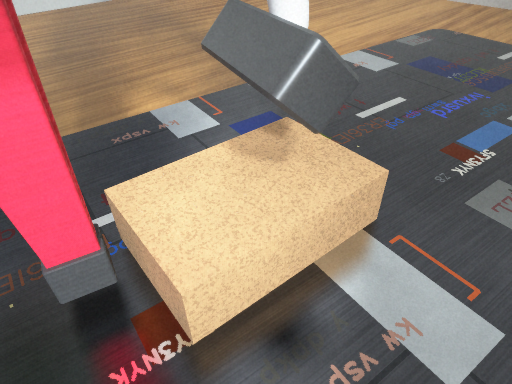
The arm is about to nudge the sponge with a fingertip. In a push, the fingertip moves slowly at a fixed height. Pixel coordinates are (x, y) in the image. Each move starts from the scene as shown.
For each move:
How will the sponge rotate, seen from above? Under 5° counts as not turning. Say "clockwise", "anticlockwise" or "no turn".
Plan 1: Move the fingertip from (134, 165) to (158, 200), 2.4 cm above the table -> anticlockwise
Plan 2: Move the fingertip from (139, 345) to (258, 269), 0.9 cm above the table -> anticlockwise
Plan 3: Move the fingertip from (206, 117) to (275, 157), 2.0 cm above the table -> clockwise
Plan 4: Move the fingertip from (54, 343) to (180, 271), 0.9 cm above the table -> no turn
